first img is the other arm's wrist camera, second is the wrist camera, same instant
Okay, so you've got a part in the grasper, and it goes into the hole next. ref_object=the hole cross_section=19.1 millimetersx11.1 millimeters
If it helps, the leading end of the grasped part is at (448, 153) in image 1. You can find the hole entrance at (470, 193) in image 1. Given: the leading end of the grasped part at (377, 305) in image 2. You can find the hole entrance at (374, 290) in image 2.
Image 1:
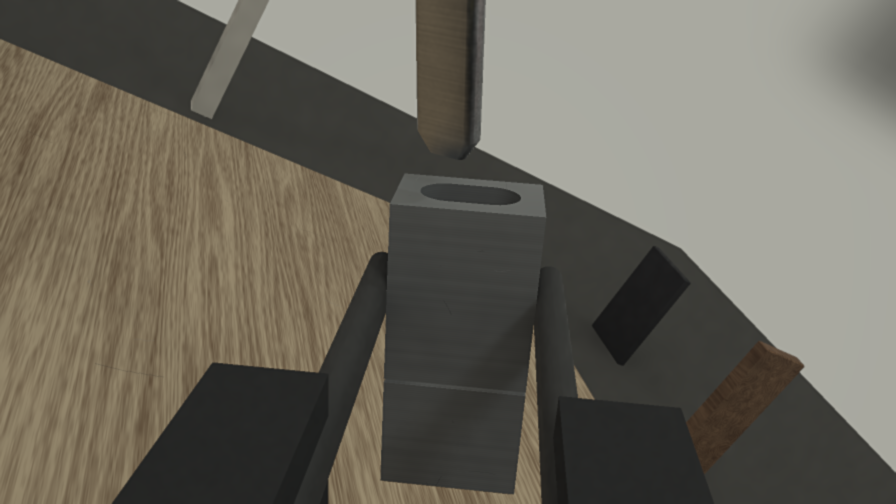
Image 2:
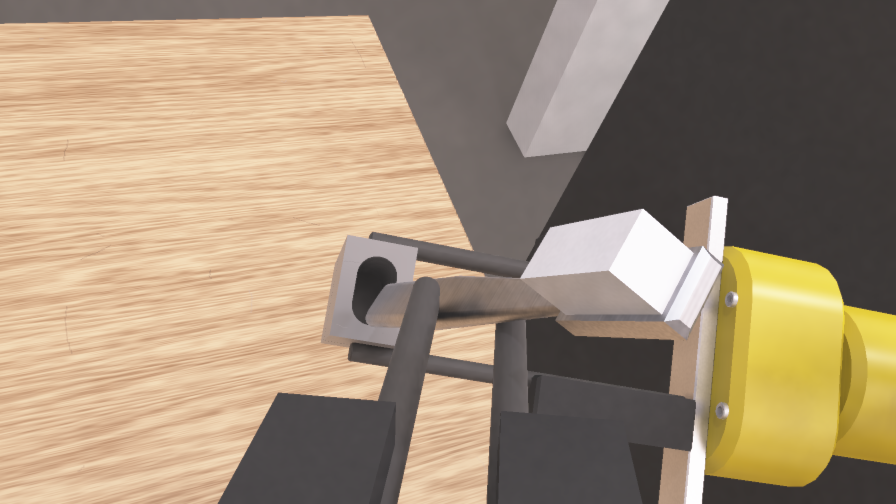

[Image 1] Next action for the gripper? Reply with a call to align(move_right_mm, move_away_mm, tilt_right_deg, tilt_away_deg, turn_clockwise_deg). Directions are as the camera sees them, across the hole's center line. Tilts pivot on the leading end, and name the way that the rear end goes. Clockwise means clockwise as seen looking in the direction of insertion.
align(4.7, 0.5, 2, 12, -24)

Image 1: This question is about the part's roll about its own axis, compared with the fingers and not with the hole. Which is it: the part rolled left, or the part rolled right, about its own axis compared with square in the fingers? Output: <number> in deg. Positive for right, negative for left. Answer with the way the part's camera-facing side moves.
-29
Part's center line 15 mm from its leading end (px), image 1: (449, 75)
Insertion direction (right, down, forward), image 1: [-0.06, 0.93, 0.37]
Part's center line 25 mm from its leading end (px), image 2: (411, 304)
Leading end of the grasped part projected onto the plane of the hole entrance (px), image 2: (374, 307)
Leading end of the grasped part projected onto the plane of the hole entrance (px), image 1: (445, 192)
